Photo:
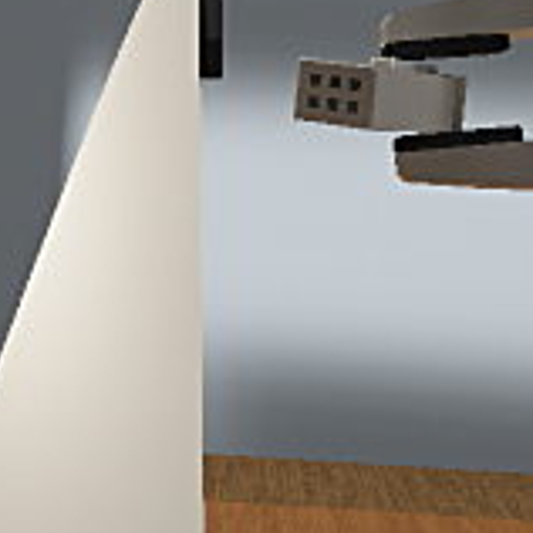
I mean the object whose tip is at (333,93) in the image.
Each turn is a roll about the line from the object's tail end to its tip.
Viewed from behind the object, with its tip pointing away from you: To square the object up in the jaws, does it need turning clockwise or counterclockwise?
clockwise

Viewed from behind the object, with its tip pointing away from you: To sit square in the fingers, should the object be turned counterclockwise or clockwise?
clockwise

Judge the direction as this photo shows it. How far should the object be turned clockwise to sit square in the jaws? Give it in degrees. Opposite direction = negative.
-15

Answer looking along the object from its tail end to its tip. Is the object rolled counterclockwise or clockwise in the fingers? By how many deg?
counterclockwise, 15°
